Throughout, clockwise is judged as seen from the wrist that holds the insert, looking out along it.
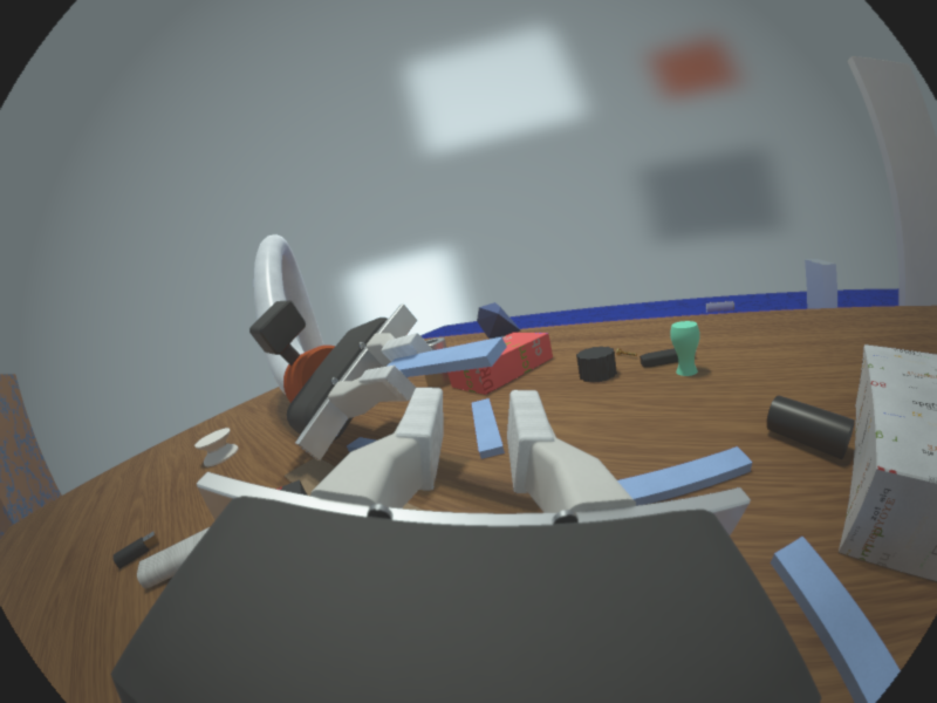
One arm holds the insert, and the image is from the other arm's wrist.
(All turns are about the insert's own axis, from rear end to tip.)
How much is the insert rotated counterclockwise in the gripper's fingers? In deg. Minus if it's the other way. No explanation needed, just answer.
12
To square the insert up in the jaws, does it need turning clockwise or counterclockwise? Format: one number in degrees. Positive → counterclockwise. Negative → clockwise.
-12
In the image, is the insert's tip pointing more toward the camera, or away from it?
toward
